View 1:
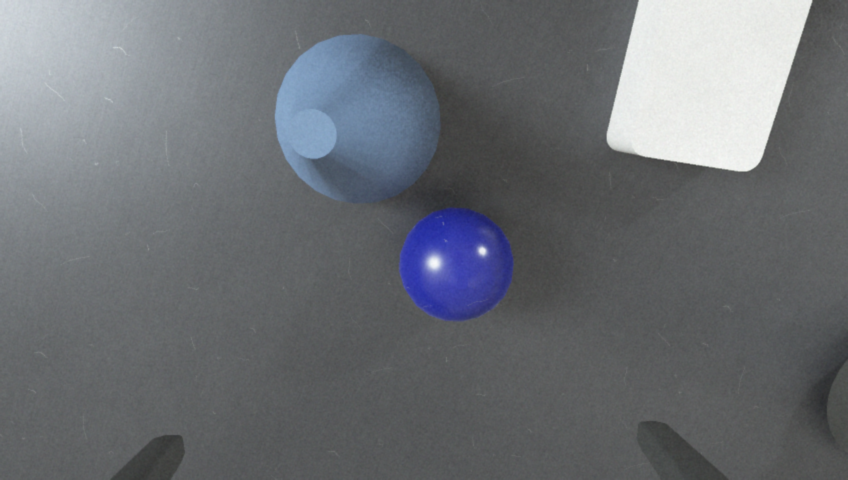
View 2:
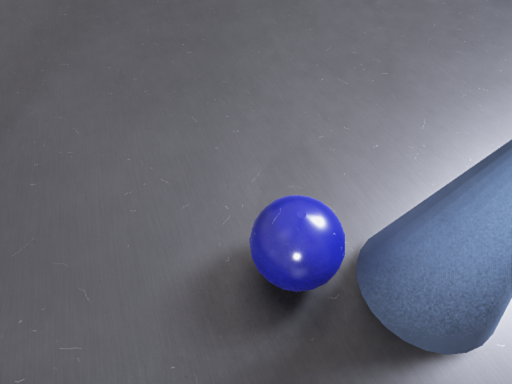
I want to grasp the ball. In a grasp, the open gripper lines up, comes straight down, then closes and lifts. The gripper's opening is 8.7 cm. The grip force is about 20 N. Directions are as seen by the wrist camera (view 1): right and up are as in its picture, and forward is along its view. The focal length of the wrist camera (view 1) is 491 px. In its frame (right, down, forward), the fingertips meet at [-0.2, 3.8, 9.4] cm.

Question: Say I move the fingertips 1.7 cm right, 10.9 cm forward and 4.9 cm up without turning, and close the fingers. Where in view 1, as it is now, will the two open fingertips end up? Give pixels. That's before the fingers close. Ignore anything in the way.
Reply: [353, 216] and [563, 212]

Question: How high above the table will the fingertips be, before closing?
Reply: 3.0 cm

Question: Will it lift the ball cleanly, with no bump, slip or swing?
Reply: No.

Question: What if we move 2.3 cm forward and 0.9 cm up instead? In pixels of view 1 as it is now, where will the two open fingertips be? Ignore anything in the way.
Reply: [232, 364] and [595, 354]

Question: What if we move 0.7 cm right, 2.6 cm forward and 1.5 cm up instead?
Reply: [263, 338] and [617, 330]
